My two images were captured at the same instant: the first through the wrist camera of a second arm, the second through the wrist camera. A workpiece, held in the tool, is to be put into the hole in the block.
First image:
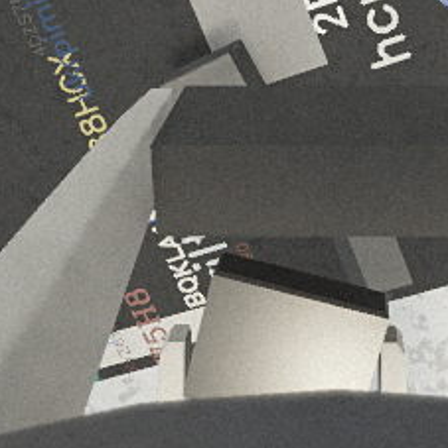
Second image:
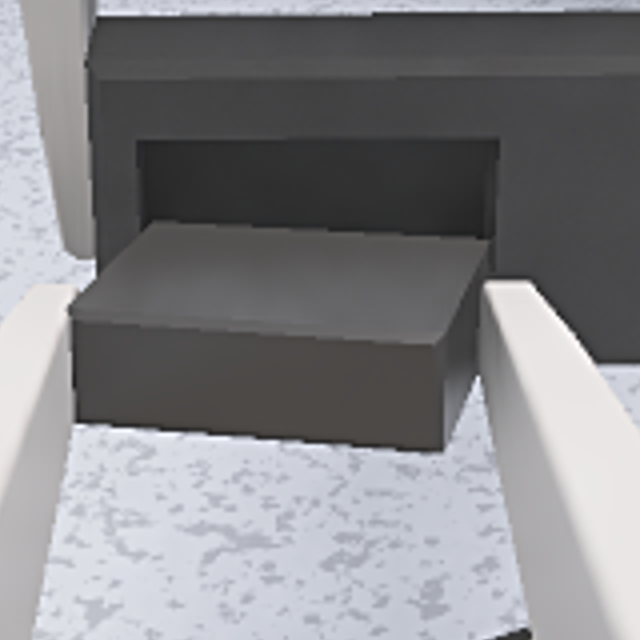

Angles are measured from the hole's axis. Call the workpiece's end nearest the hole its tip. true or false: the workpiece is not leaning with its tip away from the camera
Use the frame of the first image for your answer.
false
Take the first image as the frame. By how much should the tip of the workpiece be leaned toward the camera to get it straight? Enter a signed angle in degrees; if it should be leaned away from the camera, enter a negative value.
5°
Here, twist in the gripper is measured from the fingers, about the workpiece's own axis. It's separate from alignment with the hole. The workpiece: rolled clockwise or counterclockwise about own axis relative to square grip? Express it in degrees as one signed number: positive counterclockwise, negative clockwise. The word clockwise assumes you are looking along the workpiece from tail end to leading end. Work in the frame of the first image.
1
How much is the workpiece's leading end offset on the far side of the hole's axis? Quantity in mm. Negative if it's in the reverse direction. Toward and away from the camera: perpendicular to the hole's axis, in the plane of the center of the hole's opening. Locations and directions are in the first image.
1.0
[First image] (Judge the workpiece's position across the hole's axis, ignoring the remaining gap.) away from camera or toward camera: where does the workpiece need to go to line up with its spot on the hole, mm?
toward camera, 1.0 mm
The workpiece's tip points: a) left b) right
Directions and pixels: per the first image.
b
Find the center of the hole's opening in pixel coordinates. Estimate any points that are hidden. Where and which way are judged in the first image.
(303, 204)
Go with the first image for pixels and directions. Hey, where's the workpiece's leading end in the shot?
(304, 281)
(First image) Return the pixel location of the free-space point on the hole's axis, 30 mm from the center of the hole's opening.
(305, 352)
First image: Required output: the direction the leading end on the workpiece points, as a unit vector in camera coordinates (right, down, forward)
[0.25, -0.95, -0.20]
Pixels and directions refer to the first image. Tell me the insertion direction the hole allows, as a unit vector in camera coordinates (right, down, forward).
[0.00, -0.95, -0.30]
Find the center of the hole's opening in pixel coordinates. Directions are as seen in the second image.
(317, 207)
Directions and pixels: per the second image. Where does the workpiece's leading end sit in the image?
(320, 281)
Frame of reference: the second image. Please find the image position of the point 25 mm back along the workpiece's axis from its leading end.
(251, 381)
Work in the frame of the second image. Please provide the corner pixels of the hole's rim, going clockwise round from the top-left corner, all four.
(135, 140), (500, 137), (493, 271), (141, 274)
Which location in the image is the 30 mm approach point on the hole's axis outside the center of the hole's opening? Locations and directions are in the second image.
(325, 339)
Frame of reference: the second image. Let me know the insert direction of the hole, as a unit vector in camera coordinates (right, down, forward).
[0.02, -0.46, 0.89]
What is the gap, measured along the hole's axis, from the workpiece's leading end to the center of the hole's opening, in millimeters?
15.8 mm
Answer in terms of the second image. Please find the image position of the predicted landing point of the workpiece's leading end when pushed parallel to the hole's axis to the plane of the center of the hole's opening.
(316, 216)
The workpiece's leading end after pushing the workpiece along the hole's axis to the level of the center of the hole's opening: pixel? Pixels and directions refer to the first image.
(303, 201)
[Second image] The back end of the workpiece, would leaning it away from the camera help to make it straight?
Yes
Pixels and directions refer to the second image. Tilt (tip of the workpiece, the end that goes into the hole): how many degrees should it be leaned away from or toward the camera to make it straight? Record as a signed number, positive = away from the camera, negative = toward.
-6°
